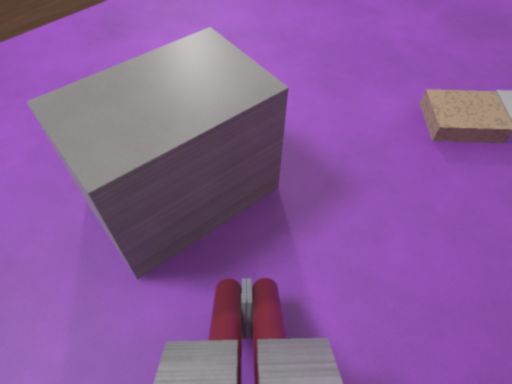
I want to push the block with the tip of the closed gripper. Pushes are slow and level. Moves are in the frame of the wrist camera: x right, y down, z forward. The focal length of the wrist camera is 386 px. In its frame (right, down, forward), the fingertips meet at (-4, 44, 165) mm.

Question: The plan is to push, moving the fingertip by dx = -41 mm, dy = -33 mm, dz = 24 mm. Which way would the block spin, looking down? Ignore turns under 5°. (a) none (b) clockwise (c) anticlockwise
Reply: b

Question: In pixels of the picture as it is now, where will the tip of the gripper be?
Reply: (163, 214)
